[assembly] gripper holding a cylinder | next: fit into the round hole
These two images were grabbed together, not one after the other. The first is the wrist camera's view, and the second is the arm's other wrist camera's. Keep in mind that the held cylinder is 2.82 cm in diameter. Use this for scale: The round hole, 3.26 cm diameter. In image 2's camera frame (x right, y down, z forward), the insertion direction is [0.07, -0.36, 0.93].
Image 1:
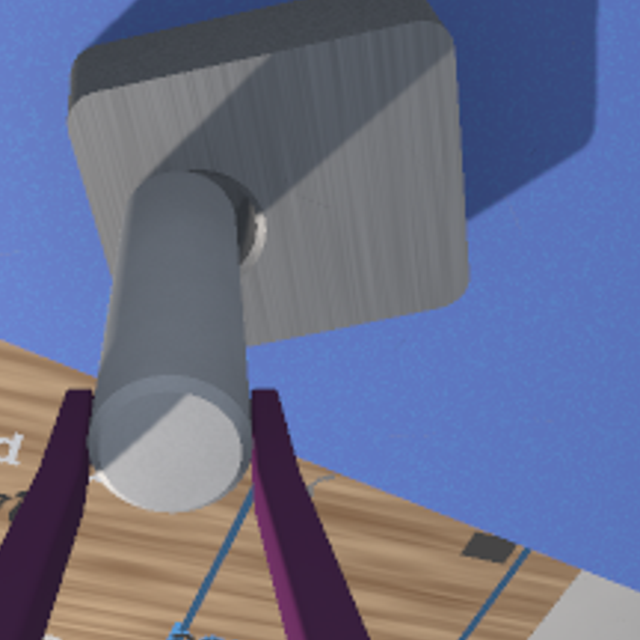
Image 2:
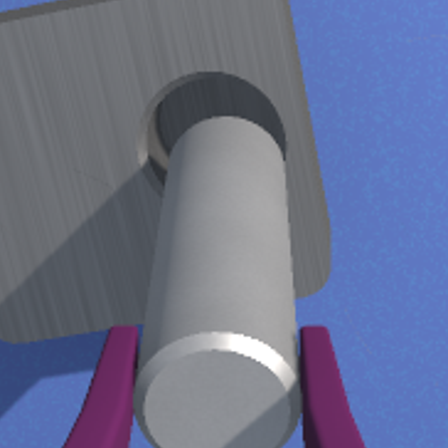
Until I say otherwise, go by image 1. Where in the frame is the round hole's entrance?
(194, 234)

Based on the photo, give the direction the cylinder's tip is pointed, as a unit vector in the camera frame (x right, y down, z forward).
[0.00, -0.48, 0.88]

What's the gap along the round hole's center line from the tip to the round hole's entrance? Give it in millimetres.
1.9 mm

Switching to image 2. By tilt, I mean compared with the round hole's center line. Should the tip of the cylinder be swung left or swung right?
It should be swung right.

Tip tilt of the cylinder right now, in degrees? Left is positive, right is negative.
+6°

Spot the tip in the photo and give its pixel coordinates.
(226, 168)

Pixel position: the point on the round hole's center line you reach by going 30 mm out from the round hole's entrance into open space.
(198, 181)

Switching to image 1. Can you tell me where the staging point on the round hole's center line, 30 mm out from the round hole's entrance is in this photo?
(202, 301)

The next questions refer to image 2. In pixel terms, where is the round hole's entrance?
(211, 146)

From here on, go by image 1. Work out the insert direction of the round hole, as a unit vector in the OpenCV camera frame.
[-0.07, -0.59, 0.81]

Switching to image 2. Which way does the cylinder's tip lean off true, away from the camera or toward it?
Toward

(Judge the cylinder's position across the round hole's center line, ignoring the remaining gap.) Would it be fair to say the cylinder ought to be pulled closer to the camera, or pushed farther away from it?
pulled

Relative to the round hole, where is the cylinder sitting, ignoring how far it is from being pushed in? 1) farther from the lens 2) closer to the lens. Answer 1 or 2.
1

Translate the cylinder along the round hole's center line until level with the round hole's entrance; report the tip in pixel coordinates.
(227, 166)

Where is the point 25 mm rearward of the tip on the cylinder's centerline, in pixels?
(224, 213)

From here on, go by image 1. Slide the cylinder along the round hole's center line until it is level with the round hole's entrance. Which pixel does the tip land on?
(178, 218)

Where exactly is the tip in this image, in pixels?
(179, 222)

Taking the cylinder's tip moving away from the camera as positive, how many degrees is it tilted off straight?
8°

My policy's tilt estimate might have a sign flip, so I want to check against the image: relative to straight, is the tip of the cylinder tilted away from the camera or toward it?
The tip is tilted away from the camera.
